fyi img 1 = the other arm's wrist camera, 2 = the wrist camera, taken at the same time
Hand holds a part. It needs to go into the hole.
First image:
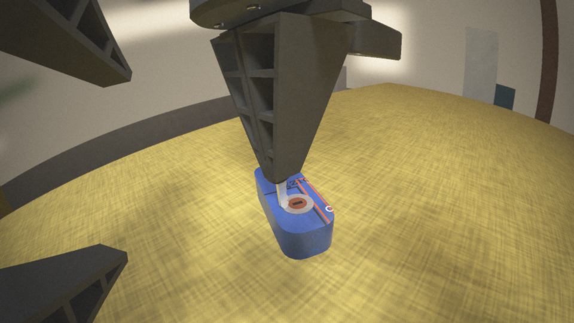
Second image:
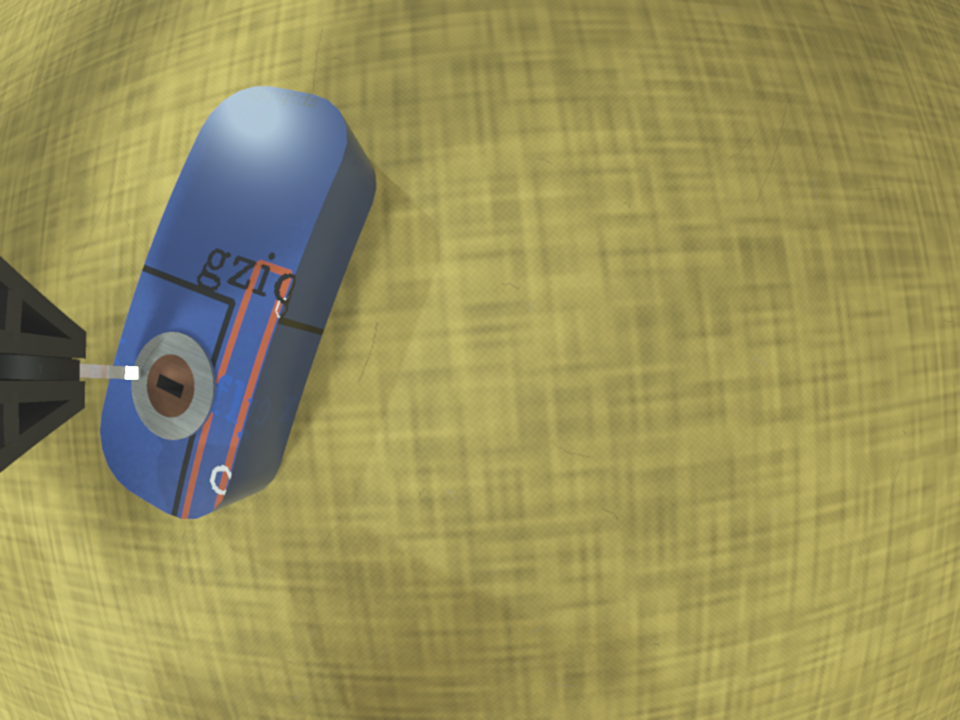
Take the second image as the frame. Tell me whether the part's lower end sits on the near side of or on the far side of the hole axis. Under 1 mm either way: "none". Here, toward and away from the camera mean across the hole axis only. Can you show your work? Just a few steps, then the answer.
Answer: The second image: tip at (137, 373), hole at (170, 385)
The first image: tip at (284, 207), hole at (297, 203)
Let g be the gap along the axis, d the offset away from the second image's camera, and s the offset downward in the second image
s ≈ -2.4 mm
In the second image it looks 7.1 mm out along the axis: 0.6 g + 0.8 d + 0.01 s = 7.1
In the first image it looks -2.2 mm out along the axis: 0.79 g - 0.4 d - 0.47 s = -2.2
Solving: g = 0.2 mm, d = 8.7 mm
So: far side

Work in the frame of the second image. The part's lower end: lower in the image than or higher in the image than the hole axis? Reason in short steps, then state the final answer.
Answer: Tip at (137, 373), hole at (170, 385)
Gap along the axis ≈ 0.2 mm
Pushed straight in, it lands at (137, 373)
Its miss has a component of 12.1 px toward the top of the picture
Scale that way ≈ 5.06 px/mm
Offset = 12.1 / 5.06 = 2.4 mm
So: higher

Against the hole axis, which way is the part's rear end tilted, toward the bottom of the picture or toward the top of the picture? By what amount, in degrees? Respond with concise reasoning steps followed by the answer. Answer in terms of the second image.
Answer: Tip at (137, 373)
30 mm back along its center line: (22, 367)
If it were straight, that would be at (26, 369)
The difference has a component of 1.4 px toward the top of the picture
At about 6.42 px/mm, that's 1.4 / 6.42 = 0.2 mm
Its rear end leans asin(0.2 / 30) = 0° that way
So: 0°

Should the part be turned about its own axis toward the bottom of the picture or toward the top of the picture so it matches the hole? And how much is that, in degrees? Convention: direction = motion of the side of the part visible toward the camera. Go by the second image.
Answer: 19° down

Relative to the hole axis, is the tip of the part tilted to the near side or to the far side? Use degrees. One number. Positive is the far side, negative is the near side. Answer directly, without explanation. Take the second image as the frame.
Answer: -2

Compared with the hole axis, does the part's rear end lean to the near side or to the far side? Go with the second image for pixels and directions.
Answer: far side

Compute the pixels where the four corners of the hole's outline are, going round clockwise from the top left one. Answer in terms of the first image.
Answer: (291, 203), (301, 200), (303, 202), (293, 205)

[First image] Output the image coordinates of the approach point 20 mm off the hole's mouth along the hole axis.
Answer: (296, 176)

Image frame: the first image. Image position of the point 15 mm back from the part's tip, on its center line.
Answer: (282, 188)

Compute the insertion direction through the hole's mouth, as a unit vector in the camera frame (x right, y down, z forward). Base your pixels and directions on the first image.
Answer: [0.06, 0.89, 0.45]

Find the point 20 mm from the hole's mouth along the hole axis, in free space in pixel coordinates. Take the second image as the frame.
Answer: (102, 386)

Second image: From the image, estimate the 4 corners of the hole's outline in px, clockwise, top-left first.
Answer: (159, 373), (184, 385), (180, 398), (156, 386)

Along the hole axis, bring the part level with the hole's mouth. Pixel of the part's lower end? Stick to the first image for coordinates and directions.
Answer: (284, 207)

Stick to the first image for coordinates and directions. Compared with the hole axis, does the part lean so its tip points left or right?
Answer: right

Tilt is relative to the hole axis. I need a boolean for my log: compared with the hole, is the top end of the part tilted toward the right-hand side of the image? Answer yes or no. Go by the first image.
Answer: no
